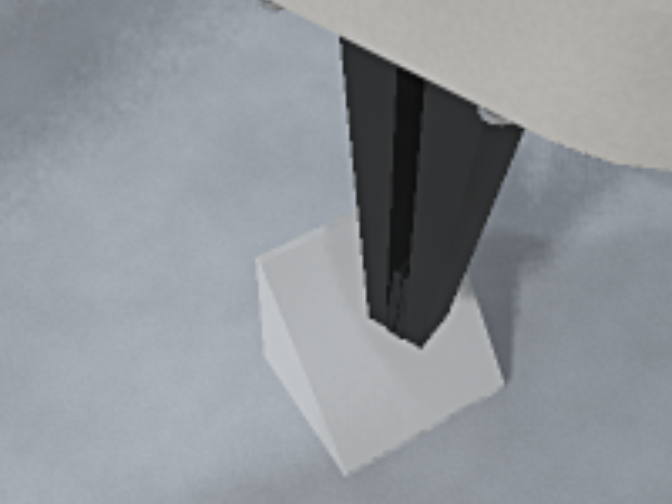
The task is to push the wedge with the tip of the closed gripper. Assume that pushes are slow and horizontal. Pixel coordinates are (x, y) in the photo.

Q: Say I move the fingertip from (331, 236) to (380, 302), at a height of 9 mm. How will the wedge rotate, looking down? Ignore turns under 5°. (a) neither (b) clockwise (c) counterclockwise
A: b
